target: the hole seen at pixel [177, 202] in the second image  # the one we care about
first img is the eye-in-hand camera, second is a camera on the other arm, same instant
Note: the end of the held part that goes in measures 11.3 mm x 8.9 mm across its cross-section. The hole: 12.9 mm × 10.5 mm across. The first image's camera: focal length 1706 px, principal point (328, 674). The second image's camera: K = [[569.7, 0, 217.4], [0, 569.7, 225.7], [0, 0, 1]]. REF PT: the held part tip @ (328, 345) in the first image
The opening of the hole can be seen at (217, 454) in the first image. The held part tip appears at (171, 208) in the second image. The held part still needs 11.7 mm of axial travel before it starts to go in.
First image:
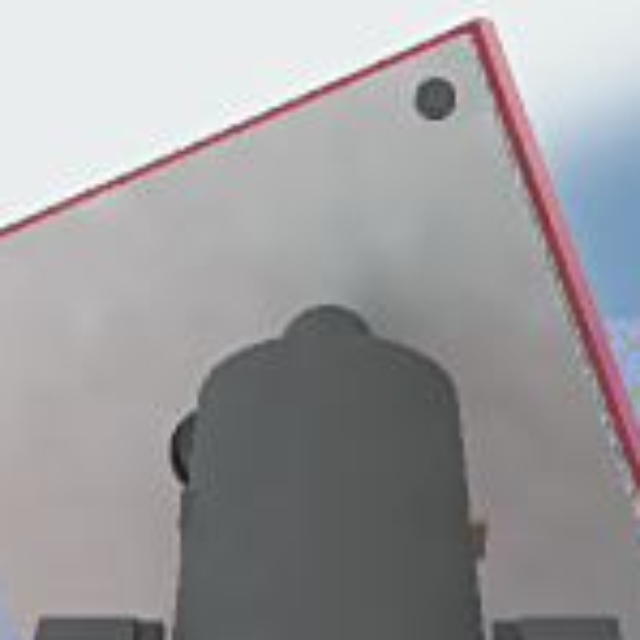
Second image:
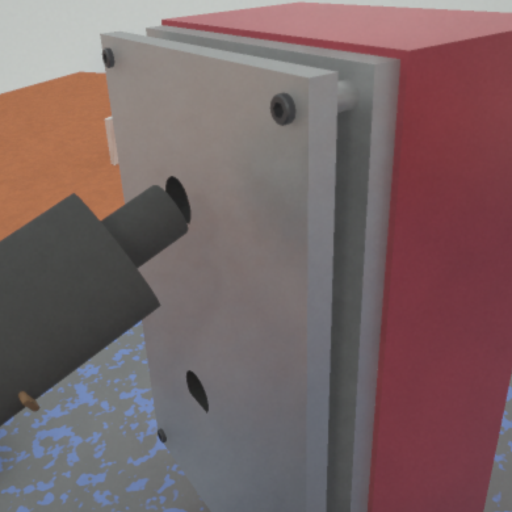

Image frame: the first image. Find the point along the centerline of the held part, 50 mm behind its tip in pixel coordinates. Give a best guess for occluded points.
(328, 601)
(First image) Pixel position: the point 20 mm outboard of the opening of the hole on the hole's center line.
(185, 493)
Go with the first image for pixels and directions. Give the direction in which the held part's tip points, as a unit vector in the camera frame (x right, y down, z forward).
[0.00, -0.65, 0.76]
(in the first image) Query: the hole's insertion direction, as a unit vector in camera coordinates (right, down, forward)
[0.13, -0.35, 0.93]
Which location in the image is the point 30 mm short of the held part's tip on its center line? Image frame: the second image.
(37, 302)
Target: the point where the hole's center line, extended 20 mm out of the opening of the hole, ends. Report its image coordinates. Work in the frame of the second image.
(98, 225)
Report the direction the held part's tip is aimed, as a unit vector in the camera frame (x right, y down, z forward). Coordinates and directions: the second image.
[0.78, -0.57, 0.25]
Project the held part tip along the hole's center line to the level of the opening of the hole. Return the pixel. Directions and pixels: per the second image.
(222, 193)
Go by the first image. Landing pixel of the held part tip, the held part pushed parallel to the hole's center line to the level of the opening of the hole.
(340, 329)
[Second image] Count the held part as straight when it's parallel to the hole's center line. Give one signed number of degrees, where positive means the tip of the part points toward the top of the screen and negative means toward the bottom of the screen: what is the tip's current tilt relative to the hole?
18.4
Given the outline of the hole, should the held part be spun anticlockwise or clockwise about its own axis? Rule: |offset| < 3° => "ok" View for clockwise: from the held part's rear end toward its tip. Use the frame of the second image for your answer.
anticlockwise
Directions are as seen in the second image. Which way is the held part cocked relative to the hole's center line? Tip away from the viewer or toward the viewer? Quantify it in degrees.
toward, 10.1°
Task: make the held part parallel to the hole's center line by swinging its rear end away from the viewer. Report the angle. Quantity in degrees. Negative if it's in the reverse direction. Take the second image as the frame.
-10.1
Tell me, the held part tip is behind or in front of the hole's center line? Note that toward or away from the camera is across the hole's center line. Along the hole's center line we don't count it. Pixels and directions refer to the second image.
in front
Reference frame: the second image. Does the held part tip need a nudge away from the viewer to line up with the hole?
yes
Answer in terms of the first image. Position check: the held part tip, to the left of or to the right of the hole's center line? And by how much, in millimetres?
right, 16 mm
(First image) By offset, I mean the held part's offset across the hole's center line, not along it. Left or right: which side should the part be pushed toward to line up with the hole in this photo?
left
